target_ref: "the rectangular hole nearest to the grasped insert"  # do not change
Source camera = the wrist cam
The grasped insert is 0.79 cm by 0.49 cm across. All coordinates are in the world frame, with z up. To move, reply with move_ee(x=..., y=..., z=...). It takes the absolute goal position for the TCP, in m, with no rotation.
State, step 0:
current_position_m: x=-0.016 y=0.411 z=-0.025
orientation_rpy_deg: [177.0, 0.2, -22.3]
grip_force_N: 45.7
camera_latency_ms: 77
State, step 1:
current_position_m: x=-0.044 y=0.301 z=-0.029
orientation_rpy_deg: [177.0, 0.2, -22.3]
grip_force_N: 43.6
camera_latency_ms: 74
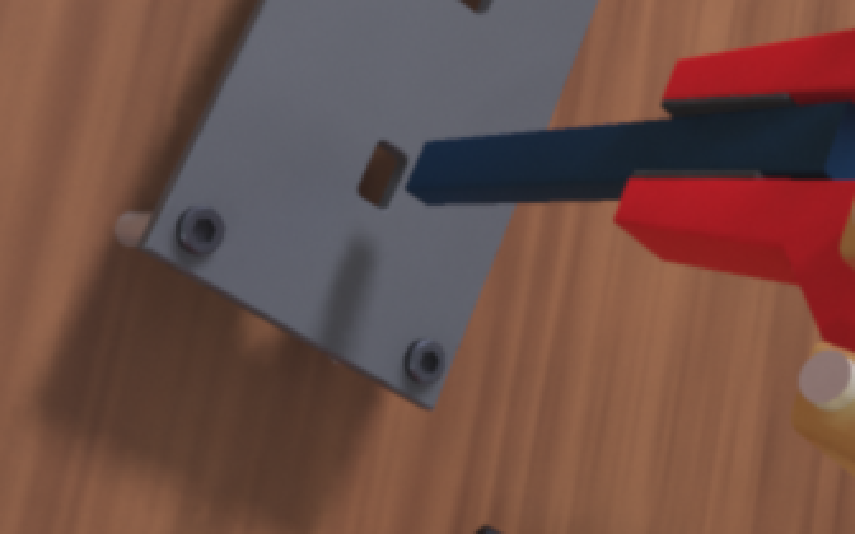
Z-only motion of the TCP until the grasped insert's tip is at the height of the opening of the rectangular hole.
move_ee(x=-0.044, y=0.301, z=-0.040)
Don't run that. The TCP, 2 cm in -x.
move_ee(x=-0.064, y=0.301, z=-0.029)
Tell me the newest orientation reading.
[177.0, 0.2, -22.3]
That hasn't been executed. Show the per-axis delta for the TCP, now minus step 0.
x=-0.028 y=-0.110 z=-0.004
